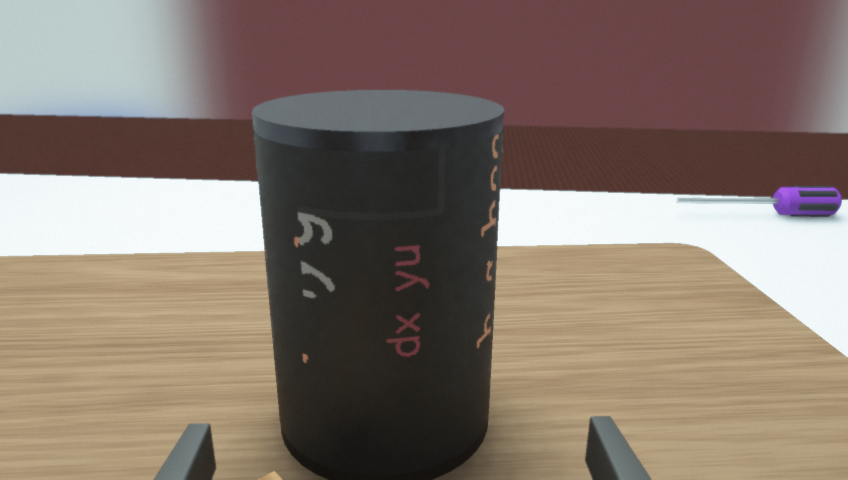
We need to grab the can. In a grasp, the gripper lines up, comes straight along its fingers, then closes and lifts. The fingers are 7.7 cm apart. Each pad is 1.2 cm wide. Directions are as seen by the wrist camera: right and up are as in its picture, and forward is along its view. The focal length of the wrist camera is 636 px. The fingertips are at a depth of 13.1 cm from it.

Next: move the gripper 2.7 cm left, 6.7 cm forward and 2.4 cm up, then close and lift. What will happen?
A finger hits the can on the way in.

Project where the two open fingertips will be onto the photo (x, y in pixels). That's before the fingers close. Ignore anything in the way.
(197, 297) and (446, 294)

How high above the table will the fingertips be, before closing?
5.4 cm

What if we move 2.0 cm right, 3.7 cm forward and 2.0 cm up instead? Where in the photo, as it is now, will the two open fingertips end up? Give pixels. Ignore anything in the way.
(337, 325) and (628, 322)

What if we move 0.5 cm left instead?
(187, 446) and (561, 439)

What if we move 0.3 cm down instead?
(213, 459) and (587, 451)

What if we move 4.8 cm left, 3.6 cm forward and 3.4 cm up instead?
(76, 270) and (372, 267)

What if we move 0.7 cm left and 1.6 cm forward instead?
(208, 423) and (540, 417)
